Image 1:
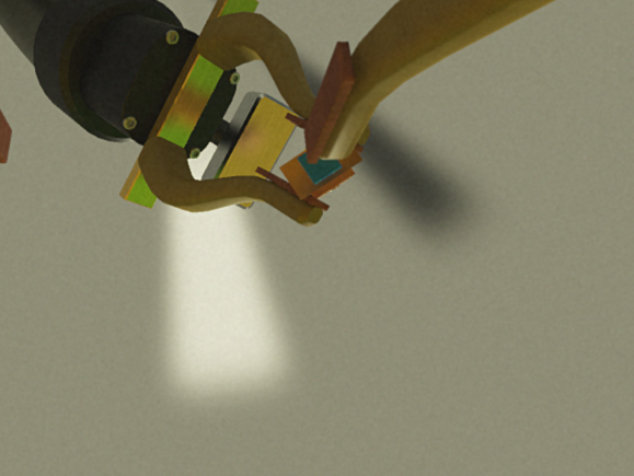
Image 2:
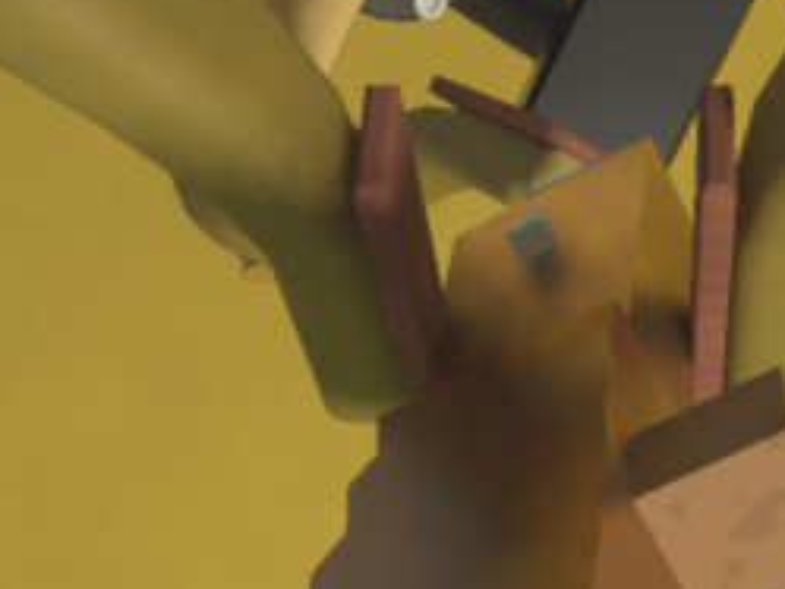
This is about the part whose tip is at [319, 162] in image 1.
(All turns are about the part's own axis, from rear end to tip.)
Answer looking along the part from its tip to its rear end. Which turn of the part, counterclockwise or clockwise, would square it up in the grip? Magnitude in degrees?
Counterclockwise, 27 deg

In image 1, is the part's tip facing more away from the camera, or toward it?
Toward

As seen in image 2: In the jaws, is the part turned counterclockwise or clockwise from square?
Counterclockwise
